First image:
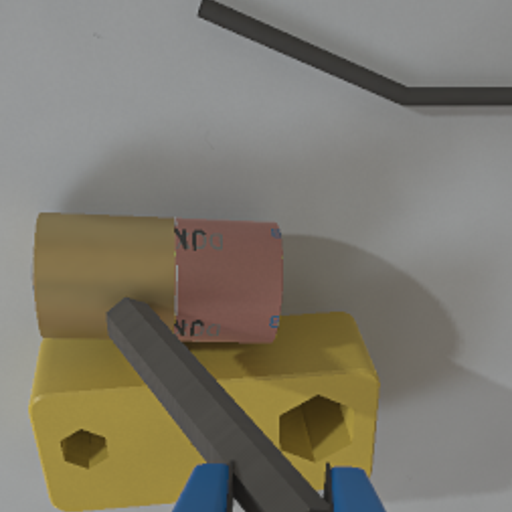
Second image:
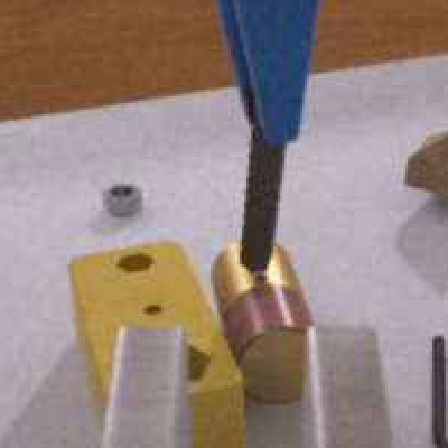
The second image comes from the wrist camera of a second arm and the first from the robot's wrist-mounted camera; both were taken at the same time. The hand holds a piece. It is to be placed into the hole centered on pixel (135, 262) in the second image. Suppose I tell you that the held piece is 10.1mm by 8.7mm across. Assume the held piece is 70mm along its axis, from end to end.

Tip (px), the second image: (255, 260)
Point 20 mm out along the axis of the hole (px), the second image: (129, 203)
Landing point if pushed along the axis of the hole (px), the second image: (255, 265)
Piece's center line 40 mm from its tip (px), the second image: (265, 169)
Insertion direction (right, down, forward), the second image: [0.04, 0.90, 0.43]
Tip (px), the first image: (127, 318)
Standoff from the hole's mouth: 1.7 mm
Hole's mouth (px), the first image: (84, 449)
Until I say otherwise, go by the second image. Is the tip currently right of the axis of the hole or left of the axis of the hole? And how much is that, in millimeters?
Right, 35.4 mm
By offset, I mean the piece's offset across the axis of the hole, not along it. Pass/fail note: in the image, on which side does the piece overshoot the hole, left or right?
Right
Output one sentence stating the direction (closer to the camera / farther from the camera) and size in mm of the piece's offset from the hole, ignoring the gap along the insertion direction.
The piece is 6.7 mm closer to the camera.
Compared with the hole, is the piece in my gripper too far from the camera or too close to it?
It's too close to the camera.
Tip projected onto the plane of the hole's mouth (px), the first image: (127, 314)
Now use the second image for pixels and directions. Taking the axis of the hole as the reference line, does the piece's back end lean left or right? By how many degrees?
Right, 4.0°
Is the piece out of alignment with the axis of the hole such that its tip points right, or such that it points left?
Left
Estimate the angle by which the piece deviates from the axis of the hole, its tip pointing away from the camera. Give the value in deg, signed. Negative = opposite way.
21.6
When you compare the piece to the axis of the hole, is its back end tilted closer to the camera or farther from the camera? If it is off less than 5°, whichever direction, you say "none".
Closer
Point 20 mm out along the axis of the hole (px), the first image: (79, 508)
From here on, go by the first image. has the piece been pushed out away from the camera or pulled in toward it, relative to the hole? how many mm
pulled in toward the camera, 35.3 mm
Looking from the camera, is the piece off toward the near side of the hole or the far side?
Near side
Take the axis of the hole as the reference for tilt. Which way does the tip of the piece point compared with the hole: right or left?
Left
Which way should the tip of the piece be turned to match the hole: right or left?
Right
